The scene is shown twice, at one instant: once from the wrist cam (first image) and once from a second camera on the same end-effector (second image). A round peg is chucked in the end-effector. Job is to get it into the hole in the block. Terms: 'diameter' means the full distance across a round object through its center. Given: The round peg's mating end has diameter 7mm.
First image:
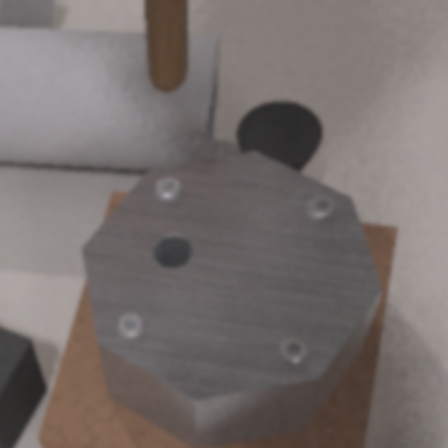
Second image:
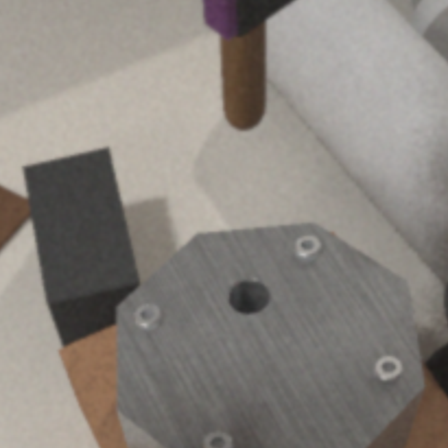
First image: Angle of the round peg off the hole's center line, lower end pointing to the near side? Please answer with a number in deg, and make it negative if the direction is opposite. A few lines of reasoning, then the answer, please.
If it were straight, the round peg would be seen about 50° from end-on
It's seen about 50° from end-on
Its top leans 50 - 50 = 0°
Final answer: 0
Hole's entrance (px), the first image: (173, 250)
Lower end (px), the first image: (168, 87)
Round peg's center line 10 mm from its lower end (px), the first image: (166, 32)
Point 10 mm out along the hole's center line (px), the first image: (172, 218)
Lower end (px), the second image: (244, 124)
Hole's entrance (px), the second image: (249, 295)
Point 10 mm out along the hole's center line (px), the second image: (248, 261)
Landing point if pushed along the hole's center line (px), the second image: (249, 296)
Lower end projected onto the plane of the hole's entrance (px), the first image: (173, 251)
